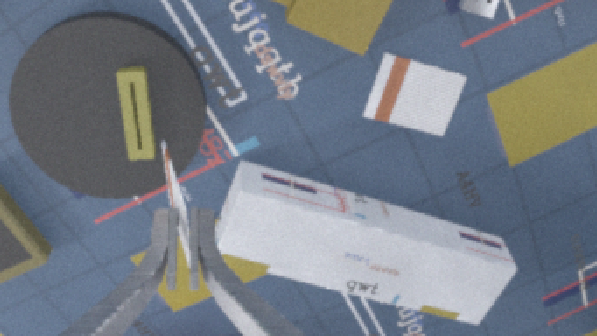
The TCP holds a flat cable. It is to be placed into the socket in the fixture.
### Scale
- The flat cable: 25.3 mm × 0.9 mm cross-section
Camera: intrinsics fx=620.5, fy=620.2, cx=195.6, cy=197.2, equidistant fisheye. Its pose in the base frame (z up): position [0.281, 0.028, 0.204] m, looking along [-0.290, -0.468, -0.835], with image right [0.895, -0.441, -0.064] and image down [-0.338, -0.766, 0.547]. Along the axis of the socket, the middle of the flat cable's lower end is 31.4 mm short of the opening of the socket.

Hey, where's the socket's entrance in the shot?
(136, 117)

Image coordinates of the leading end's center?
(167, 174)

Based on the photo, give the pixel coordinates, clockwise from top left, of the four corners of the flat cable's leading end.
(161, 141), (164, 141), (173, 205), (170, 206)

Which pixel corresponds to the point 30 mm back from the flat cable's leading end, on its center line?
(187, 240)

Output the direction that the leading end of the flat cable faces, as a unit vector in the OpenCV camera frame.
[-0.22, -0.61, 0.76]

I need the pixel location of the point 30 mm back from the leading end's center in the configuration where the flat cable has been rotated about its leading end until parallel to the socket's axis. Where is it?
(155, 233)

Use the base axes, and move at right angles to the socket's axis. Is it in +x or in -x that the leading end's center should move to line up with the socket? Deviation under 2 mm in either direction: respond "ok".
-x

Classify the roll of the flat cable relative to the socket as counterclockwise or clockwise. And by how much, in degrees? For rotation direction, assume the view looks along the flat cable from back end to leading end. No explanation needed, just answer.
counterclockwise, 1°

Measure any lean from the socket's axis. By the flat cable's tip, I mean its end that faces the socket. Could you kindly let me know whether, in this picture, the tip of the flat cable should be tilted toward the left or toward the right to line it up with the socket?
The tip should be tilted toward the right.

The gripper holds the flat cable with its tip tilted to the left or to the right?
The tip is tilted to the left.

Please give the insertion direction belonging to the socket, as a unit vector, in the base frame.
[0.00, 0.00, -1.00]

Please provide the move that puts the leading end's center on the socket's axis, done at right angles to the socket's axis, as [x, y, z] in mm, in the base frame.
[-11.0, 9.8, 0.0]

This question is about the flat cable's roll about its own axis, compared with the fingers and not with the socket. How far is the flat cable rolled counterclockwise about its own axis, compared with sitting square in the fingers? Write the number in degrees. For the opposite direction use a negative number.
4

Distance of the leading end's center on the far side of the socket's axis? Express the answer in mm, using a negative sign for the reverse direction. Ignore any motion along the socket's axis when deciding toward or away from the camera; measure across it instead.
0.1

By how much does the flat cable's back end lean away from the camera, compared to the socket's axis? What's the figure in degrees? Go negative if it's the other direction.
1

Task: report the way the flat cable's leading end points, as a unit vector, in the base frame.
[-0.21, 0.21, -0.96]

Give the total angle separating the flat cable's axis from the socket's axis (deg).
17°

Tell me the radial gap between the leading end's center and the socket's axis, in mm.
14.7 mm
